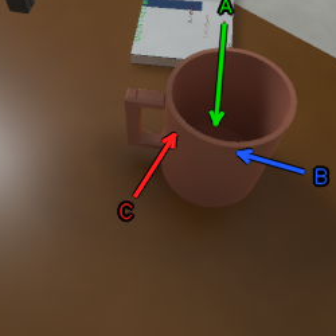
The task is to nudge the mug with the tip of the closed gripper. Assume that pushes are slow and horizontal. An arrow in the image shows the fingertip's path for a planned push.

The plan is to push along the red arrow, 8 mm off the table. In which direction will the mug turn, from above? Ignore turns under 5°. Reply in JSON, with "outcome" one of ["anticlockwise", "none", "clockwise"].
{"outcome": "clockwise"}
